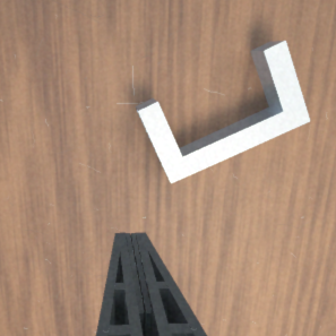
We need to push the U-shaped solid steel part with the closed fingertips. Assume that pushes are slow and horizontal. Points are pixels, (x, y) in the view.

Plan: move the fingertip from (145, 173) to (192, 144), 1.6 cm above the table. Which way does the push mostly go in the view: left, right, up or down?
right

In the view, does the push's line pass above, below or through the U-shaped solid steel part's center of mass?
Through it

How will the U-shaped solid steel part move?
It slides along with almost no turn.
